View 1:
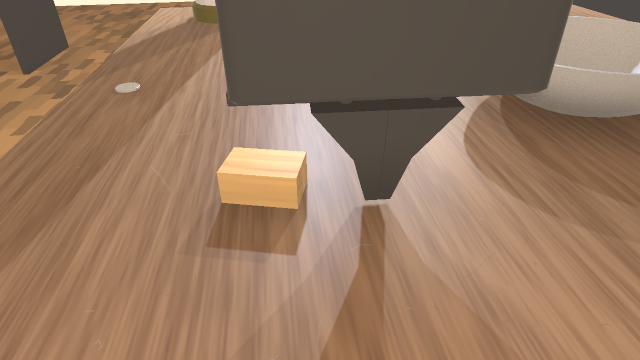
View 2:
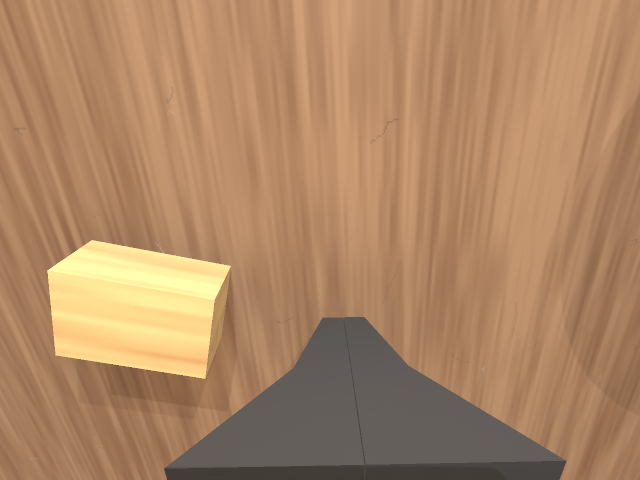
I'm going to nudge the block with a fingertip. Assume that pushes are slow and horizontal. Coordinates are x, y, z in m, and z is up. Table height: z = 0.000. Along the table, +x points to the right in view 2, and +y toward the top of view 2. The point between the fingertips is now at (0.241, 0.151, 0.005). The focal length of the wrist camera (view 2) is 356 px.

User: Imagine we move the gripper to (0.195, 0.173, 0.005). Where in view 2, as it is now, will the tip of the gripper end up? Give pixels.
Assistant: (172, 270)

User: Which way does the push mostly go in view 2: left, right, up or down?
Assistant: left

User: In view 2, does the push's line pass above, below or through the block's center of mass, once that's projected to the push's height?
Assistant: Above it

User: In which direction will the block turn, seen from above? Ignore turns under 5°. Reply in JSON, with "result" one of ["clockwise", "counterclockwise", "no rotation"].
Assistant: {"result": "counterclockwise"}
